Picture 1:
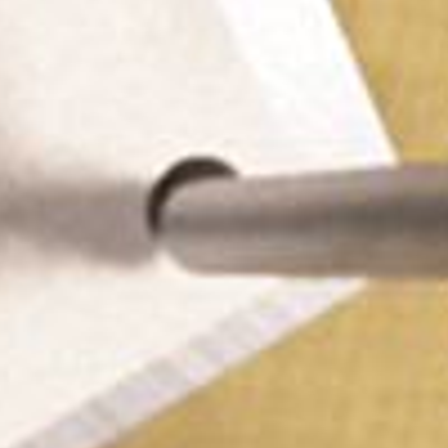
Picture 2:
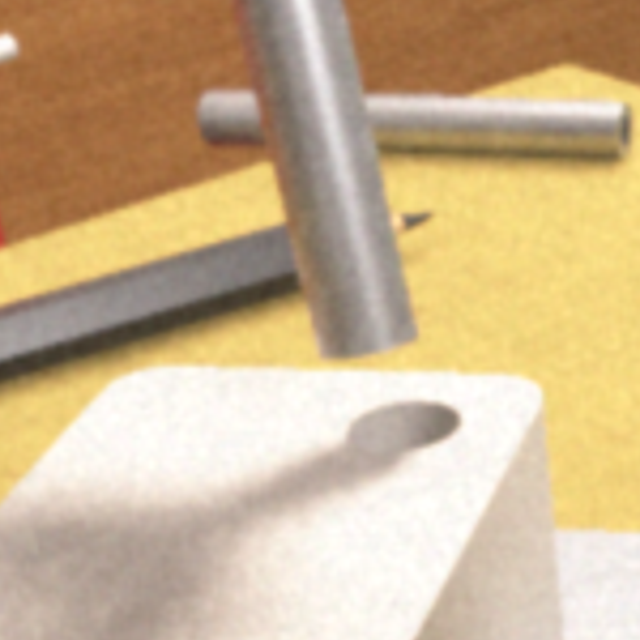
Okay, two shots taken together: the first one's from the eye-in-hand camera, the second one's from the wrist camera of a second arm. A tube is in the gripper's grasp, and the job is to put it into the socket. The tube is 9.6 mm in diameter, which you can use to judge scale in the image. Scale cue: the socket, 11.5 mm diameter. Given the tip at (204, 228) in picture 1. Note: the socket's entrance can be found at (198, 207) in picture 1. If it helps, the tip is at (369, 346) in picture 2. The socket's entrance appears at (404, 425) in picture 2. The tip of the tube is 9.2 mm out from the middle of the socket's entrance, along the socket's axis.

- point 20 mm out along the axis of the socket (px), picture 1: (272, 256)
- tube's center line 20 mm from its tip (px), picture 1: (300, 225)
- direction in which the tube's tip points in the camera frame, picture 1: [-0.37, 0.02, 0.93]
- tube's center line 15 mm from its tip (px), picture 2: (330, 183)
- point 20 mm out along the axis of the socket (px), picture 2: (376, 225)
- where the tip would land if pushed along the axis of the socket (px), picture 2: (382, 436)
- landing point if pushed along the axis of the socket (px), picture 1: (172, 207)

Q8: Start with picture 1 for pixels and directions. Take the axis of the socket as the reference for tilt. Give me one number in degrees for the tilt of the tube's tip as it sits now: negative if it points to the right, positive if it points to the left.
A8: +5°

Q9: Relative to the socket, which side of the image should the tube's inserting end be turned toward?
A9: Right

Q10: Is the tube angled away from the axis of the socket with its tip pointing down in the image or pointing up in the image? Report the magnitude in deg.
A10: 14° down

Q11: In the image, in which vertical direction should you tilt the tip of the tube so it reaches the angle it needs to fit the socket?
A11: Up

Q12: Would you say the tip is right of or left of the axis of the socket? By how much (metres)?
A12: 0.0028 m left

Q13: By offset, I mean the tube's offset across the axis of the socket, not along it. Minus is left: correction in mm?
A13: 2.8 mm

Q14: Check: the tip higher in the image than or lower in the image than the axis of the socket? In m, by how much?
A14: 0.0002 m higher
